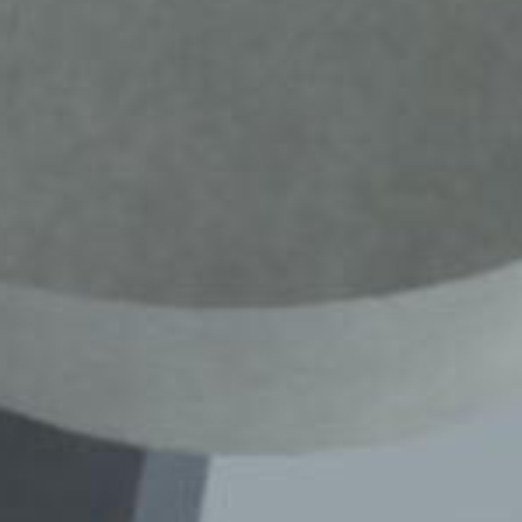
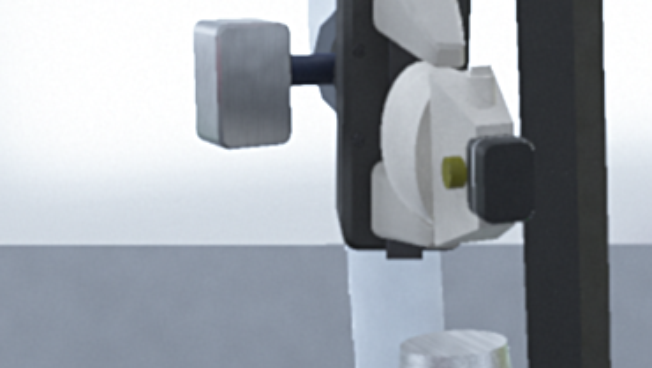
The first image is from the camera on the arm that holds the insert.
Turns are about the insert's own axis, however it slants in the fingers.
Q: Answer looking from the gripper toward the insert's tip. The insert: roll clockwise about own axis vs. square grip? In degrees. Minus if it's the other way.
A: 3

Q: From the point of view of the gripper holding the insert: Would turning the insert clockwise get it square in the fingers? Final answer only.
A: no
